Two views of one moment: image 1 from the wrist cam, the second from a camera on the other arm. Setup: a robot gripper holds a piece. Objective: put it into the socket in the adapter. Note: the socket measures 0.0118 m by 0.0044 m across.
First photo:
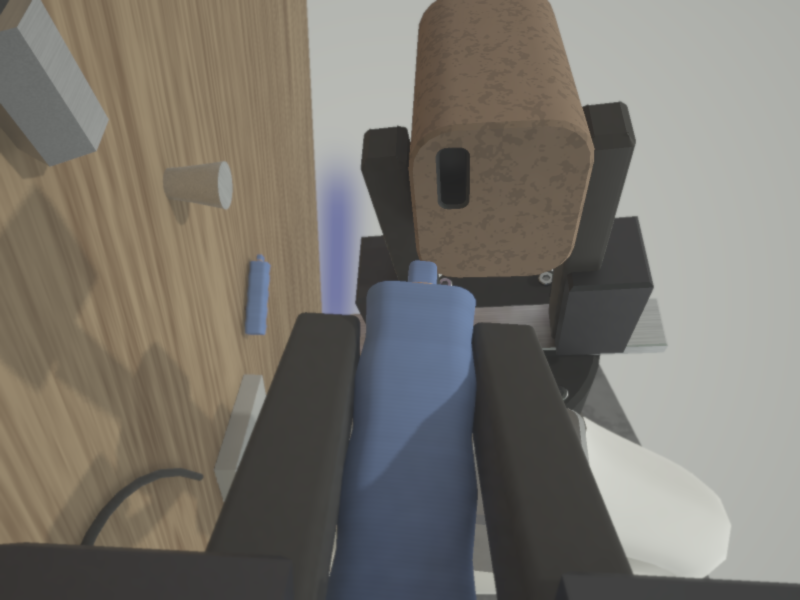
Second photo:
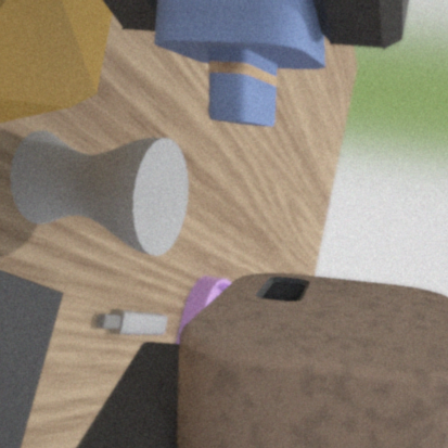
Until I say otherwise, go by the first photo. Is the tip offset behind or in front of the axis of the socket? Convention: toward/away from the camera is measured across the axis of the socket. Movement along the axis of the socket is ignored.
behind
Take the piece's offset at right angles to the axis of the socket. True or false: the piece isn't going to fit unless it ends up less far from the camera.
True
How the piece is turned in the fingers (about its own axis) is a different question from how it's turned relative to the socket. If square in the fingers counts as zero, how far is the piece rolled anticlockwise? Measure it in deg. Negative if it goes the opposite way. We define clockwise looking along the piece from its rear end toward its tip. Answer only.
0
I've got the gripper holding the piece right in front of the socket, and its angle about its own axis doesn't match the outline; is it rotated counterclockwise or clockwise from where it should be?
It's rotated 8° clockwise from where it should be.
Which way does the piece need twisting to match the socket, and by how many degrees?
Counterclockwise, 8°
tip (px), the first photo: (421, 284)
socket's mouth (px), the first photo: (453, 180)
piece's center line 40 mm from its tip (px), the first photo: (401, 567)
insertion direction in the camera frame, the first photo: [0.05, -0.78, 0.62]
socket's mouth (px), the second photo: (284, 288)
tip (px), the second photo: (243, 123)
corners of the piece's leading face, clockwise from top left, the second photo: (206, 119), (243, 121), (275, 126), (243, 124)
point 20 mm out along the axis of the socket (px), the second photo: (296, 121)
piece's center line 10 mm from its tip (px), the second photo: (246, 22)
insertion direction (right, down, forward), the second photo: [-0.09, 0.95, 0.29]
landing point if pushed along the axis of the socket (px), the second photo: (235, 292)
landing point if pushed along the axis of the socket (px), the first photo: (424, 203)
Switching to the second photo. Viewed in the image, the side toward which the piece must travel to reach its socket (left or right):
Right
